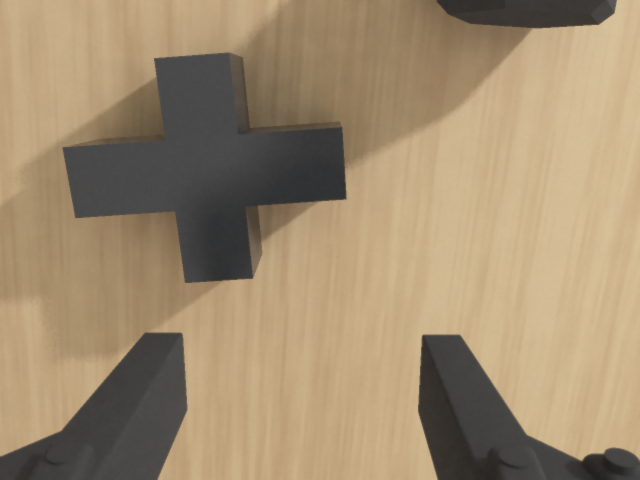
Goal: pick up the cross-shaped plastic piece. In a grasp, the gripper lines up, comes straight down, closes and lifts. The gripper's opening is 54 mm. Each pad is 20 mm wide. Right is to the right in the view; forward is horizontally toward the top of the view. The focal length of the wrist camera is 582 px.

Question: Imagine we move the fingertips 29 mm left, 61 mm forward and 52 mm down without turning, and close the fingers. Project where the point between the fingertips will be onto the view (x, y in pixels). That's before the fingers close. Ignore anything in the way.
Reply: (208, 98)

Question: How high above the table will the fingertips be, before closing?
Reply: 6 mm

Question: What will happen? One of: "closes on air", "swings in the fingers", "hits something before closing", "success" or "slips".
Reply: hits something before closing
